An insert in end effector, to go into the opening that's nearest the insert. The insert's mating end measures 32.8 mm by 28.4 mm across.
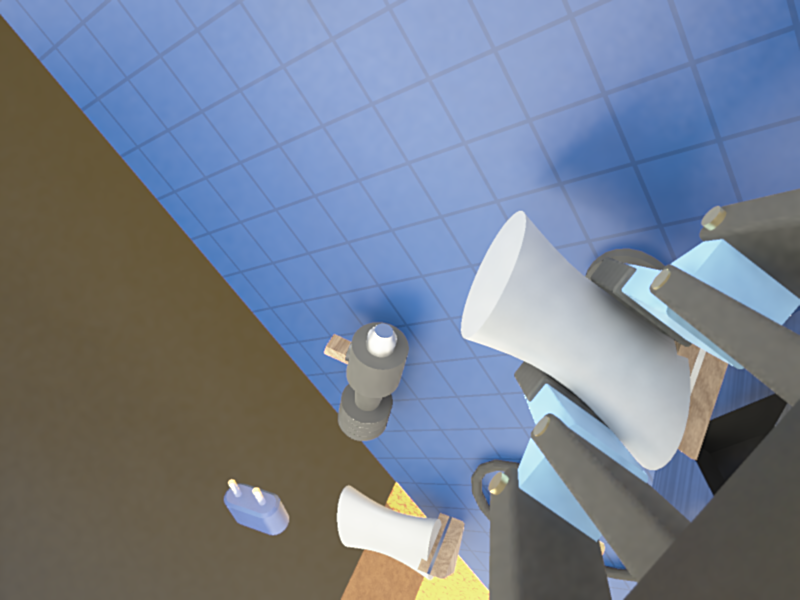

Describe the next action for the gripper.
Twist the insert 17 deg clockwise, as seen from its back end. Then guide it straight in.
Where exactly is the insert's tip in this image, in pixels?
[687, 410]
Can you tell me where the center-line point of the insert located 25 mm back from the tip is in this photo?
[611, 354]
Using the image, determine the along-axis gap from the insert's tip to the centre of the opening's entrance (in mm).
14.9
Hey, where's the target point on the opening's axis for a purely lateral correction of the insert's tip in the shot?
[687, 410]
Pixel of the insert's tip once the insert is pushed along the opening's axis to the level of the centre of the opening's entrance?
[732, 442]
